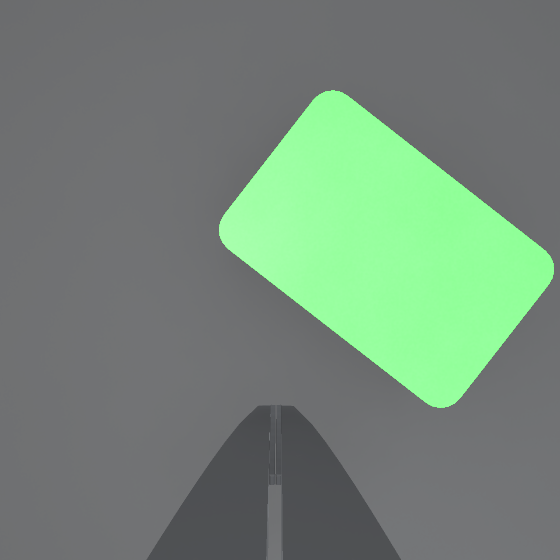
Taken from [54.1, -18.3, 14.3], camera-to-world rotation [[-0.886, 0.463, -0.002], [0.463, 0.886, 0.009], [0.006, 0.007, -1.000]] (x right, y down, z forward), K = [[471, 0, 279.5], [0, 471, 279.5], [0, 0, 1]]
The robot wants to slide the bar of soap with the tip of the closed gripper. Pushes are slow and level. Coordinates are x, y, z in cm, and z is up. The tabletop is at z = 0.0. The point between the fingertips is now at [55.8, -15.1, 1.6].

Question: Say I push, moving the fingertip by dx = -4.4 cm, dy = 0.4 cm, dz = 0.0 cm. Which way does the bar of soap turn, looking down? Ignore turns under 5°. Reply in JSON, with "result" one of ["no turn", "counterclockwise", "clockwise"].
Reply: {"result": "counterclockwise"}

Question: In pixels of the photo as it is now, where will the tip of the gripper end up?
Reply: [428, 345]

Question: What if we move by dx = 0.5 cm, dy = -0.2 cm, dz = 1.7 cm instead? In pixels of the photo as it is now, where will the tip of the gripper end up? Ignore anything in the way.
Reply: [253, 430]

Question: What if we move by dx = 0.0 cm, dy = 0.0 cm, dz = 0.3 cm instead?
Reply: [276, 413]
